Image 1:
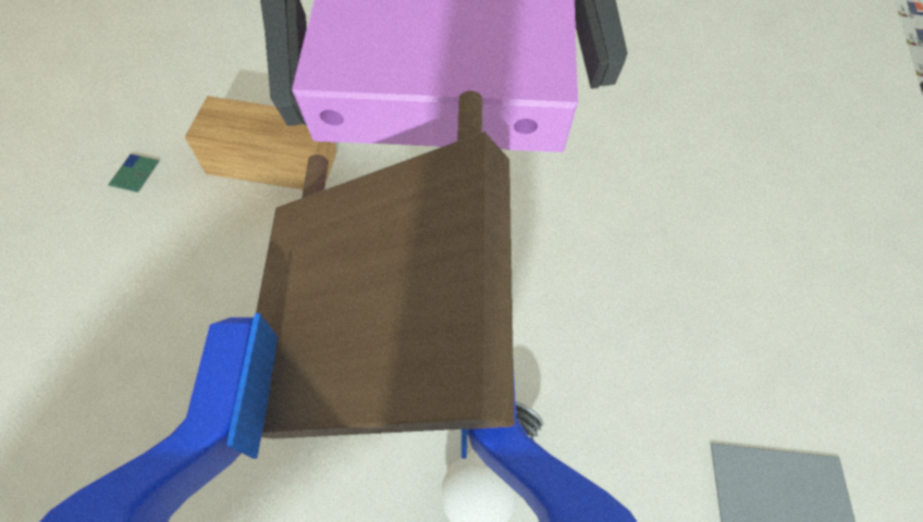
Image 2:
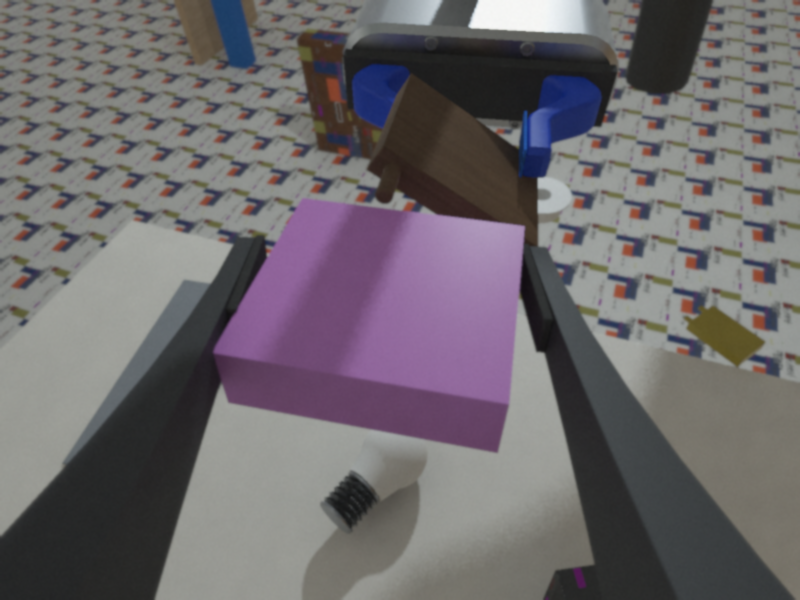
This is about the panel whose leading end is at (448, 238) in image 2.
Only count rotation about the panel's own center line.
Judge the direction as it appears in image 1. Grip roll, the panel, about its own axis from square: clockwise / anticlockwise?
anticlockwise

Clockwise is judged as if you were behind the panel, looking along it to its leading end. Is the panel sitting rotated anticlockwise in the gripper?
yes
